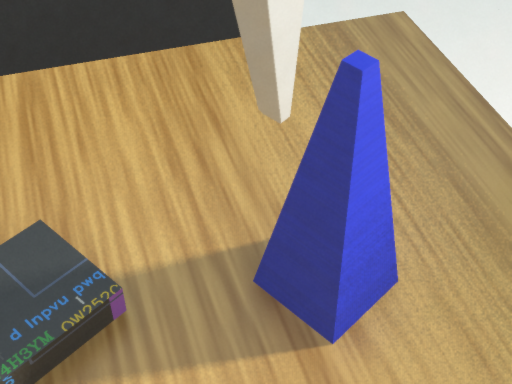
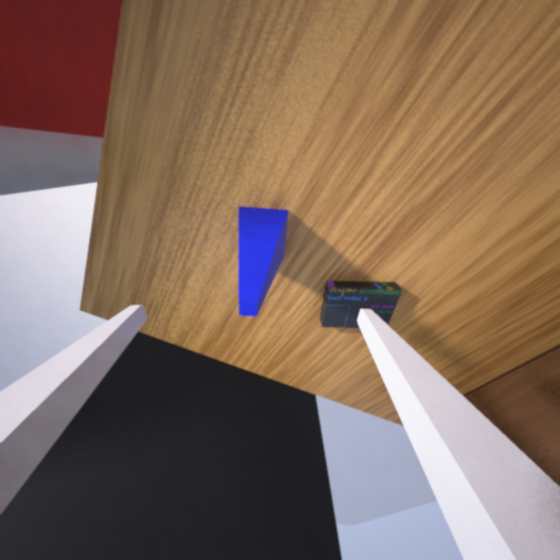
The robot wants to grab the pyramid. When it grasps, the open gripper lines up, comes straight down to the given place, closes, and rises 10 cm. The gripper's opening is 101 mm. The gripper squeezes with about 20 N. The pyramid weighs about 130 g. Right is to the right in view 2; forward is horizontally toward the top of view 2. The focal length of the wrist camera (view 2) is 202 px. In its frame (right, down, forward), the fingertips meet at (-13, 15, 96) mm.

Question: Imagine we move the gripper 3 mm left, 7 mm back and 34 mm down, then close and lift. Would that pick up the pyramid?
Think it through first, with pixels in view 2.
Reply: Open fingertips: (174, 284) and (333, 287)
Their height above the table: 107 mm
Way in: clear.
The fingers overlap it by 23 mm from their tips.
Width at the pads: 17 mm
Once gripped, the pads press on it about 10° from head-on.
Weight: about 130 g
Center of mass: (260, 246), 1 mm horizontally from the middle of where it's gripped
The pads can hold that.
Answer: Yes.

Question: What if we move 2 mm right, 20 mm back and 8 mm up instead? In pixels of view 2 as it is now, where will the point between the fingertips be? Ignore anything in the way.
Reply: (257, 355)

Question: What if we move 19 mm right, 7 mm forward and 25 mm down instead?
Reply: (290, 272)

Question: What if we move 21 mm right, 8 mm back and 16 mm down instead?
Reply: (294, 304)

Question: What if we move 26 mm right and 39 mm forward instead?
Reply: (314, 231)

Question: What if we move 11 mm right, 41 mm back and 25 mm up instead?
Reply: (276, 413)

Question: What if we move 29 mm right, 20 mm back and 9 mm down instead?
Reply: (308, 328)

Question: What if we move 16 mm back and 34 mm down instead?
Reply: (260, 297)

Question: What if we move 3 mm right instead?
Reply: (260, 312)
